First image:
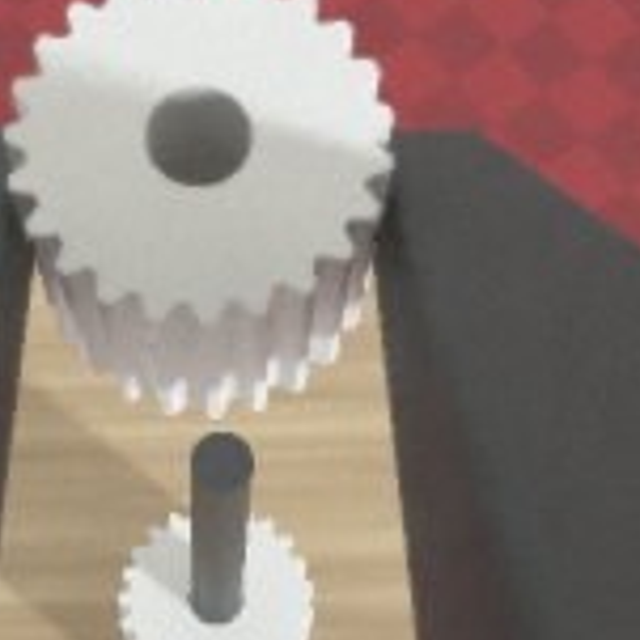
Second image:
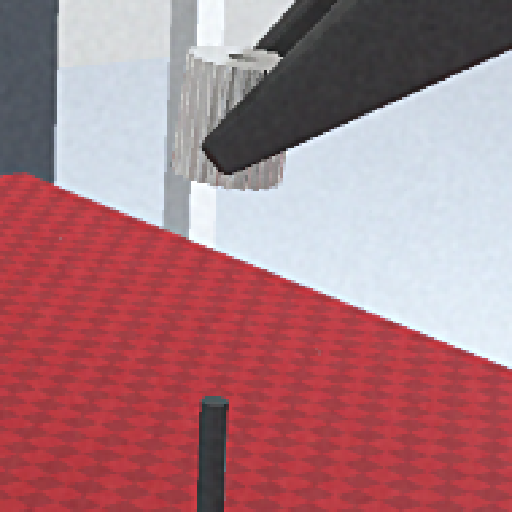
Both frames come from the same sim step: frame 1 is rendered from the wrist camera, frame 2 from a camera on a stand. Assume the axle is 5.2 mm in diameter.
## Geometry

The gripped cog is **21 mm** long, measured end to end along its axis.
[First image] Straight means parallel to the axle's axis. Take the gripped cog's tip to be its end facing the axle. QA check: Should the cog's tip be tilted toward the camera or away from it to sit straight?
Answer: The tip should be tilted 6° toward the camera.
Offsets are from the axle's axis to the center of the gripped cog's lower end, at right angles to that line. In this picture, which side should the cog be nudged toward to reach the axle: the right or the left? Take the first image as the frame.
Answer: It should be nudged toward the right.
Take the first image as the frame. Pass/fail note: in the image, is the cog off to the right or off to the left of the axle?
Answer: Off to the left
